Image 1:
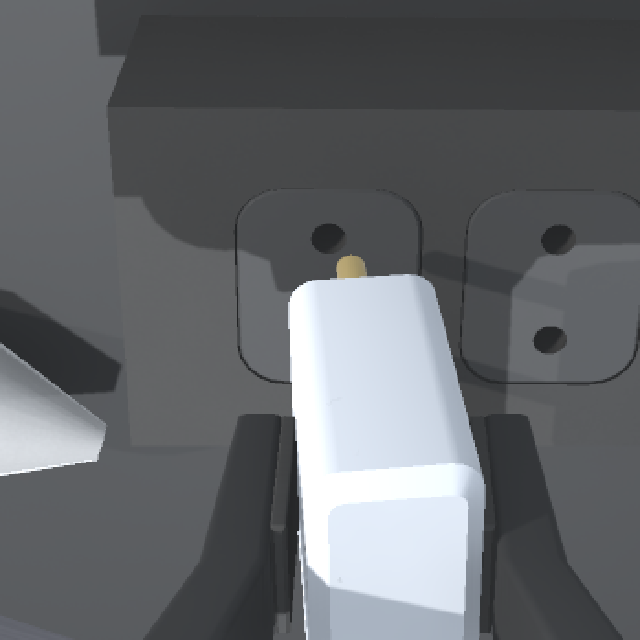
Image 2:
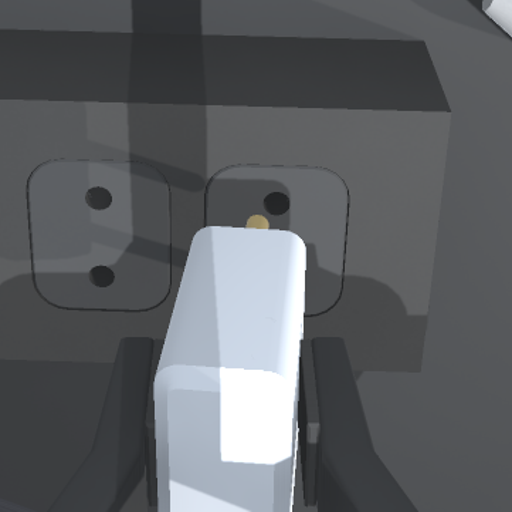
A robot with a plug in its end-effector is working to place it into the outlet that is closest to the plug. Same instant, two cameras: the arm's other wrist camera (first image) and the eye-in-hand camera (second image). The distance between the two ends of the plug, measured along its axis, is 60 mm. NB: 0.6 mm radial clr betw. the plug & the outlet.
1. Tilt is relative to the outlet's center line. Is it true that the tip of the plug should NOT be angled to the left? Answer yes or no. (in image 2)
no
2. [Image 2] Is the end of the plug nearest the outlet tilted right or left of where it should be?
right
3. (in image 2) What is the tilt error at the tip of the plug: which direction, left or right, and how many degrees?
Right, 5°
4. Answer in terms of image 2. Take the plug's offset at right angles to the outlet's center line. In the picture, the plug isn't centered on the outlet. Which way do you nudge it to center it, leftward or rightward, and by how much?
Rightward, 3.6 mm
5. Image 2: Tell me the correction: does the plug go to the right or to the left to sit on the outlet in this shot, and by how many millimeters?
To the right, 3.6 millimeters
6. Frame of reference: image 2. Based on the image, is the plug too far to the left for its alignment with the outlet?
Yes
